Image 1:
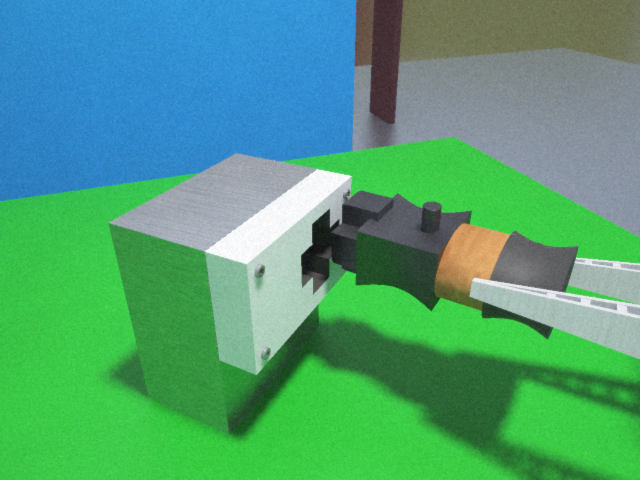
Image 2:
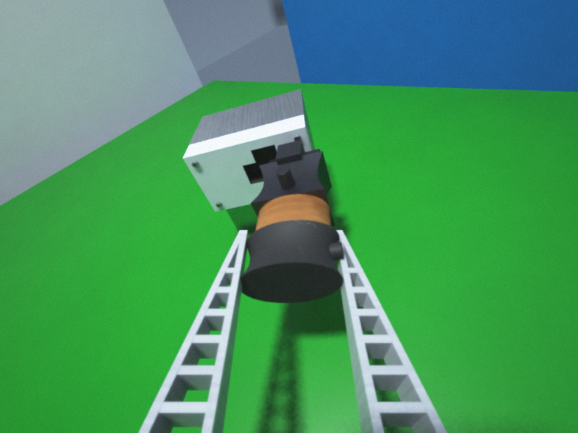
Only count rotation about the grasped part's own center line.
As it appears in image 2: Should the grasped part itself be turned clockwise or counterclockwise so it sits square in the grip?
clockwise
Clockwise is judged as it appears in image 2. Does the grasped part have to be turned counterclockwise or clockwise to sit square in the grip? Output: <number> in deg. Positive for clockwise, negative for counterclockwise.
+17.2
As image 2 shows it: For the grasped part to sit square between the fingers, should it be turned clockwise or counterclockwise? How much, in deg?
17.2 degrees clockwise
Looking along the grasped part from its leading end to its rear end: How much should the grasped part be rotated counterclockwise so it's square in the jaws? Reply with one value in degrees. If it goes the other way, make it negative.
+17.2
